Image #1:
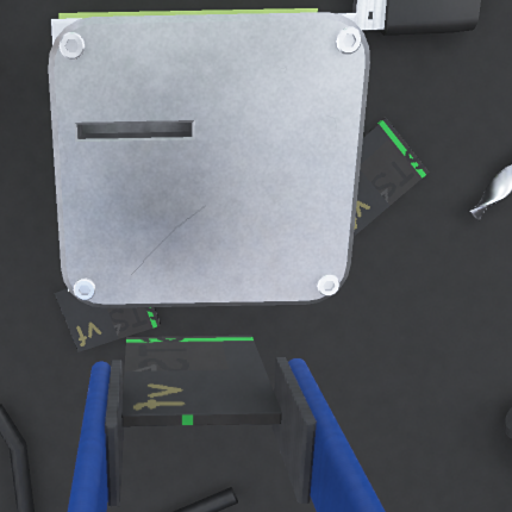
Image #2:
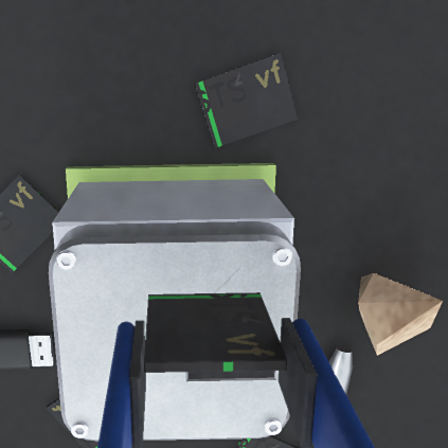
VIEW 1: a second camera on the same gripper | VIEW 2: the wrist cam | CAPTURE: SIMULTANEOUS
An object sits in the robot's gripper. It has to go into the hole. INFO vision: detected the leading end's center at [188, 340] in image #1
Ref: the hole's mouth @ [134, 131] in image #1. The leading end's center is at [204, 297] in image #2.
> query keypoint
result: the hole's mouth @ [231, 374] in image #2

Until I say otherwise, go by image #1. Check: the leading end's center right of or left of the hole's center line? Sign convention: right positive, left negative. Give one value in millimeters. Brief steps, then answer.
Leading end at [188, 340], hole at [134, 131]
Gap along the axis ≈ 32.0 mm
Pushed straight in, it lands at [180, 290]
Its miss has a component of 47.0 px right
Scale that way ≈ 4.44 px/mm
Offset = 47.0 / 4.44 = 10.6 mm
Answer: 10.6
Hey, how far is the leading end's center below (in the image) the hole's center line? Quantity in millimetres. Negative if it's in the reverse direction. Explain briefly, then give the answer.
Leading end at [188, 340], hole at [134, 131]
Gap along the axis ≈ 32.0 mm
Pushed straight in, it lands at [180, 290]
Its miss has a component of 159.0 px down in the image
Scale that way ≈ 4.42 px/mm
Offset = 159.0 / 4.42 = 36.0 mm
Answer: 36.0
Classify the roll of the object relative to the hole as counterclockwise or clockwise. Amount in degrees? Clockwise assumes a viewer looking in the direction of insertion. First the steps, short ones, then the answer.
Across its leading end, its midline runs from [126, 341] to [251, 339]
Matched to the hole, that would run from [126, 341] to [251, 339]
So it's rolled about 0°
Answer: 0°
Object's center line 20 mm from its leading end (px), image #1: [196, 385]
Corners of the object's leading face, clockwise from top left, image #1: [126, 336], [251, 334], [251, 344], [126, 346]
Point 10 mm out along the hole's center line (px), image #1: [134, 135]
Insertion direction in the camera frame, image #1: [0.00, -0.37, 0.93]
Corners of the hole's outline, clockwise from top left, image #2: [187, 370], [275, 369], [275, 378], [187, 379]
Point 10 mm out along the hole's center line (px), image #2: [235, 392]
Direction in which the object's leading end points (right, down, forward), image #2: [0.00, -0.37, 0.93]
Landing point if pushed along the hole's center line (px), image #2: [196, 253]
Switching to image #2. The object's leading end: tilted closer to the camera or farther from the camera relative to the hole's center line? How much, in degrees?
0°
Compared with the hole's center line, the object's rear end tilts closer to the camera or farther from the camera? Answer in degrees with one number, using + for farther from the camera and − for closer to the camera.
0
